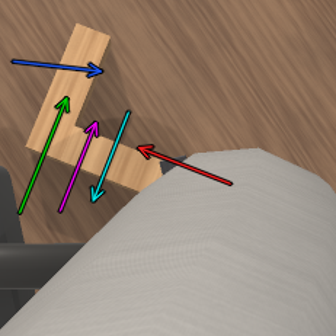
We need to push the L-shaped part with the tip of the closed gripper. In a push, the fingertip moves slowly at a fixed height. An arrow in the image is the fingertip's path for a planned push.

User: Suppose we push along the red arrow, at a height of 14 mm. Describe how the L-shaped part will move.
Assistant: It slides along with almost no turn.

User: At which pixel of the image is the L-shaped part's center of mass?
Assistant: (94, 128)

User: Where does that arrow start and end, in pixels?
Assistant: From (230, 183) to (139, 147)
